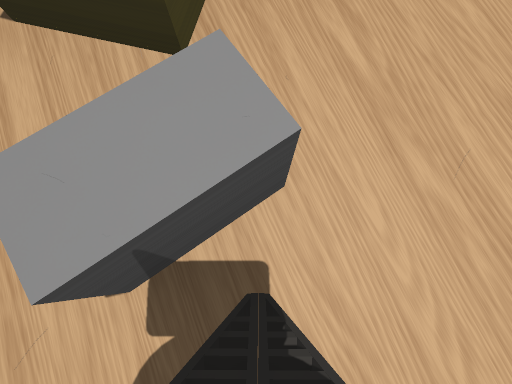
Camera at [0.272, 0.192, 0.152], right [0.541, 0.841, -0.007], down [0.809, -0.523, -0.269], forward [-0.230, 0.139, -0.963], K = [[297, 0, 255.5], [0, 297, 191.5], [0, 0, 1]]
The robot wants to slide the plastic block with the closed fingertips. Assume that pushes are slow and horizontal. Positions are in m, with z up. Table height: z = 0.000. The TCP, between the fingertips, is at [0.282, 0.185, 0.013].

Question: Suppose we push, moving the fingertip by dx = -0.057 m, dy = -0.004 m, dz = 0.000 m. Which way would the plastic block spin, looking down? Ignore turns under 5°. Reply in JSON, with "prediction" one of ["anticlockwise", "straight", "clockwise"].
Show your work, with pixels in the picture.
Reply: The push goes from [258, 302] to [187, 201].
In the picture, it goes mostly up.
The center of mass is at [167, 180]. Projected to the push's height, it's at [179, 192].
The push's line passes through the center of mass.
Pushing up, through the center of mass, slides it with almost no turn.
Answer: {"prediction": "straight"}

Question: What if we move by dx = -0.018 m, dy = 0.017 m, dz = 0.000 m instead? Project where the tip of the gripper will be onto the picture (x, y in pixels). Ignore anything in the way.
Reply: [268, 245]

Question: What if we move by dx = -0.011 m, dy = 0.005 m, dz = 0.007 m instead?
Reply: [253, 273]
